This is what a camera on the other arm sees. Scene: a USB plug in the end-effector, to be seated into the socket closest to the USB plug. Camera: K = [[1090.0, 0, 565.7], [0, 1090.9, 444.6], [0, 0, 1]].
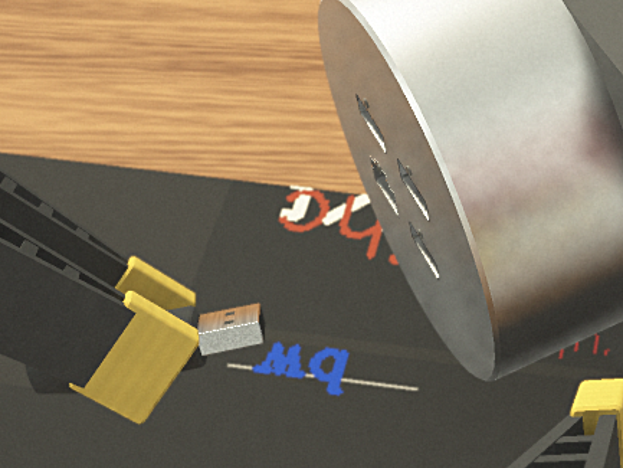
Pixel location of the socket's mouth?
(424, 250)
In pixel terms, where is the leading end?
(262, 322)
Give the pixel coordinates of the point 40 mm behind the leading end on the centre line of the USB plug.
(50, 365)
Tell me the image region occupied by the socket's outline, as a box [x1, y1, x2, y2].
[409, 221, 438, 279]
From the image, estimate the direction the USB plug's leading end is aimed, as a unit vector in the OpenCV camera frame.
[0.97, -0.22, 0.14]
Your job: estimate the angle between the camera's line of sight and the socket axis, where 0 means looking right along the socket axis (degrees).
79.1°
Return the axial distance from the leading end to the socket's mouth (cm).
3.6 cm
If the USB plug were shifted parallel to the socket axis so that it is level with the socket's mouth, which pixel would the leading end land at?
(429, 251)
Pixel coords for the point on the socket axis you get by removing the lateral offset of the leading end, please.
(259, 320)
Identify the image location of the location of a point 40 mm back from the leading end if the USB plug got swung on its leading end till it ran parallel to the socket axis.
(60, 408)
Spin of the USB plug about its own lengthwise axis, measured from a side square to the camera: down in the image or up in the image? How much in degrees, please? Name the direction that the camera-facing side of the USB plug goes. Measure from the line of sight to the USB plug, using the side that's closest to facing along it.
Down, 17.9°
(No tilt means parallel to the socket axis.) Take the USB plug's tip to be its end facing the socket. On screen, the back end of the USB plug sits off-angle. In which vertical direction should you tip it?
Down
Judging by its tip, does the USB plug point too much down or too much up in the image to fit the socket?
down
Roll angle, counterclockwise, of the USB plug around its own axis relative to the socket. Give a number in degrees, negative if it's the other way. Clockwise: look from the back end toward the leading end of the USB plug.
34.8
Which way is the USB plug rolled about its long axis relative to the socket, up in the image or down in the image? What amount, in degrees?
Up, 34.8°
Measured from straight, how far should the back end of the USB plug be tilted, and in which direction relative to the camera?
7.8°, toward the camera
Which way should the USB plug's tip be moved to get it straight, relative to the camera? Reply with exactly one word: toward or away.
away
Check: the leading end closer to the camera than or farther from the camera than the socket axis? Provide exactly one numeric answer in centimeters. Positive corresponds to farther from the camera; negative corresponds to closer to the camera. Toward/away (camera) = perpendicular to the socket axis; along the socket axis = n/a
-0.5
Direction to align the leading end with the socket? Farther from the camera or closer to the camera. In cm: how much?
Farther, 0.5 cm
